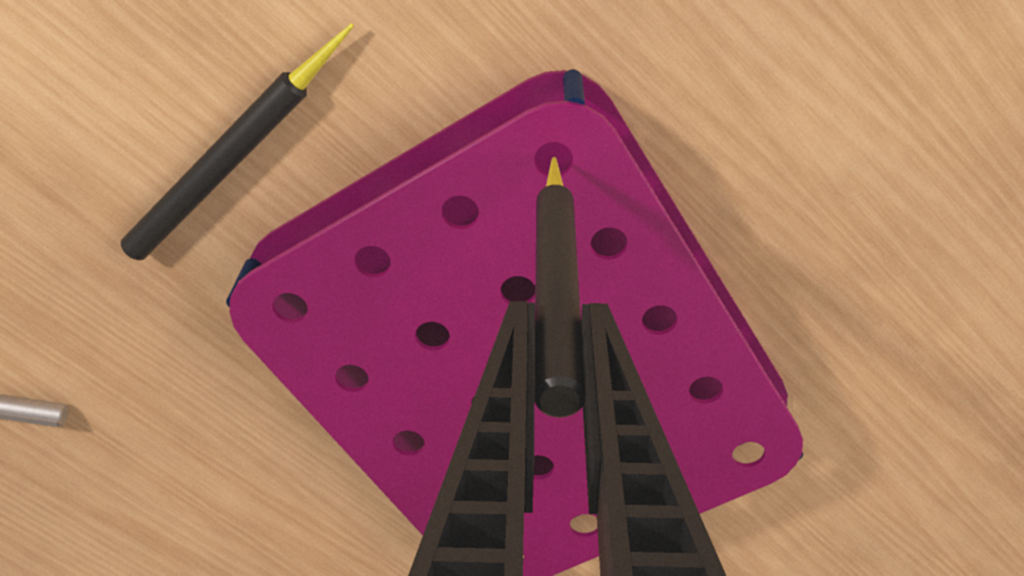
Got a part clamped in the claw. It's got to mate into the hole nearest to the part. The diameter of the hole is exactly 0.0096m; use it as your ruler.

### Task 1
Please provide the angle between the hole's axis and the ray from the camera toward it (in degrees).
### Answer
24.5

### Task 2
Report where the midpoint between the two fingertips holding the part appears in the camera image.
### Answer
[557, 328]

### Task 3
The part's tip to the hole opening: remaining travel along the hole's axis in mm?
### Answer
3.6 mm

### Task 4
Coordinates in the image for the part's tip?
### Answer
[554, 159]

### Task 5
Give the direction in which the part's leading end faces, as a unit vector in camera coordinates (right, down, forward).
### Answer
[0.03, -0.52, 0.86]

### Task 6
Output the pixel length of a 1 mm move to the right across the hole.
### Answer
4.1

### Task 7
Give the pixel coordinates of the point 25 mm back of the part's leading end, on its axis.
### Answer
[555, 205]

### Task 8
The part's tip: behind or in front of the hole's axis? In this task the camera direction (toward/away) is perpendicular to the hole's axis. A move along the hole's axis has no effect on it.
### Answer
in front

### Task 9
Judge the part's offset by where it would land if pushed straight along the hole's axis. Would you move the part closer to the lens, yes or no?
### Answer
No

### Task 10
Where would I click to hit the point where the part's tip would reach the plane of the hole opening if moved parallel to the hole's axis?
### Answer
[553, 153]

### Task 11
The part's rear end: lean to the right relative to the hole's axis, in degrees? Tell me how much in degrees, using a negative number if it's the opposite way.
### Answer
-0.2

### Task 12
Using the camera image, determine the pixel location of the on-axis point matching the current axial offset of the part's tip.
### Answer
[553, 166]

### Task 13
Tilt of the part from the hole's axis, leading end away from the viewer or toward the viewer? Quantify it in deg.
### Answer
0.2 degrees away

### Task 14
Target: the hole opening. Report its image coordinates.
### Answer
[553, 159]
